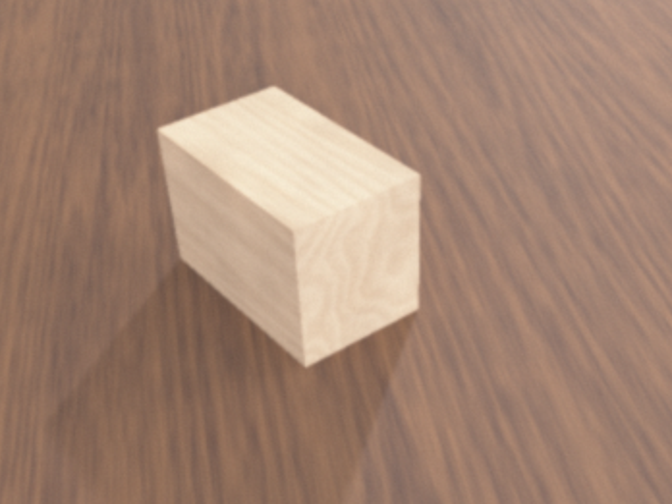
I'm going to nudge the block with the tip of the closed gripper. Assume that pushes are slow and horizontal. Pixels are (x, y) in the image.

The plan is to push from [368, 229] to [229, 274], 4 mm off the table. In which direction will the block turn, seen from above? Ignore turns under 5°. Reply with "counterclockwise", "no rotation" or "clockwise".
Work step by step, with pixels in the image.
In the image, it goes mostly left.
The center of mass is at [289, 220]. Projected to the push's height, it's at [294, 273].
The push's line passes above the center of mass.
Pushing left, above the center of mass, turns it counterclockwise.
Answer: counterclockwise
